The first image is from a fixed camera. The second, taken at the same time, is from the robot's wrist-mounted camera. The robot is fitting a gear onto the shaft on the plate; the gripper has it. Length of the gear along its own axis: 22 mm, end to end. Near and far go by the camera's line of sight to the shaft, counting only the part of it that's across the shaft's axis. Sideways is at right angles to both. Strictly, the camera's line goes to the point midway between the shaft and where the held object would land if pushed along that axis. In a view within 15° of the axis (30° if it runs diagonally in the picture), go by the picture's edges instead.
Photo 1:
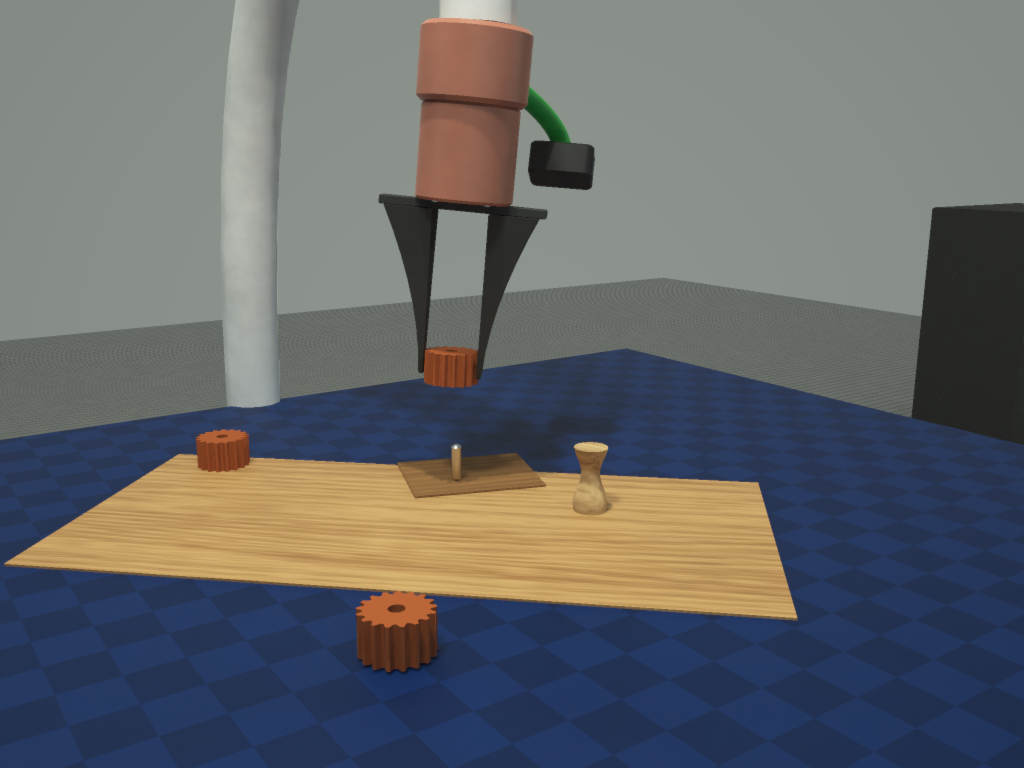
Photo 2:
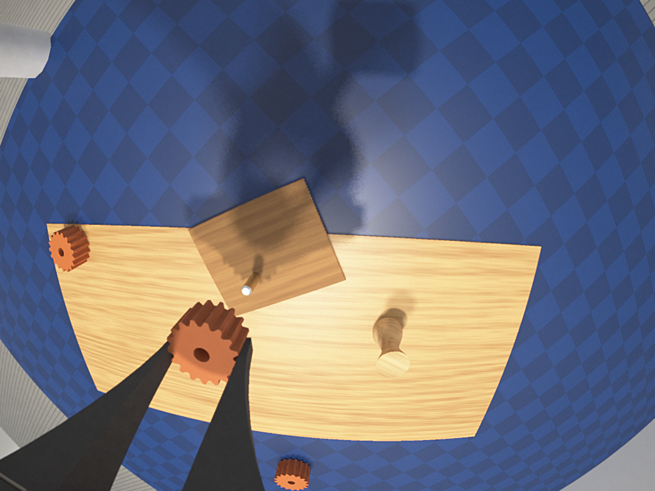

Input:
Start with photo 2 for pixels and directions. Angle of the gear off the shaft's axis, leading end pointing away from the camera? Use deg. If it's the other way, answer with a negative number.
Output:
+3.1
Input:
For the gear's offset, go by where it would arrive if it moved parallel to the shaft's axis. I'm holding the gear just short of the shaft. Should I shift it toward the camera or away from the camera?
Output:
I should shift it toward the camera.
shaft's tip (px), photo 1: (456, 445)
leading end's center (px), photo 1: (450, 382)
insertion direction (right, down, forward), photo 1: [0.00, 0.97, 0.23]
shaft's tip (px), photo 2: (245, 291)
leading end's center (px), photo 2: (216, 331)
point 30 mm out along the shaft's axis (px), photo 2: (230, 314)
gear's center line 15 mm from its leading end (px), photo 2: (206, 347)
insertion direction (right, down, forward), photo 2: [0.07, -0.31, 0.95]
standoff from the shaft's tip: 45 mm
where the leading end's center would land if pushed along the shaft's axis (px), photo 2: (241, 293)
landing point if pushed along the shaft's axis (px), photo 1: (451, 445)
